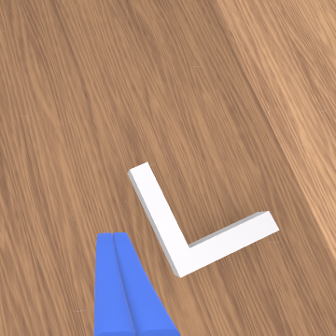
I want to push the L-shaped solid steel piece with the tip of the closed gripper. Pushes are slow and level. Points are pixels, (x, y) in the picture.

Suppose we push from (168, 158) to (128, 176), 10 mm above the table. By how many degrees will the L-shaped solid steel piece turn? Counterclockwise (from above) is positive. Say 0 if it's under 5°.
19
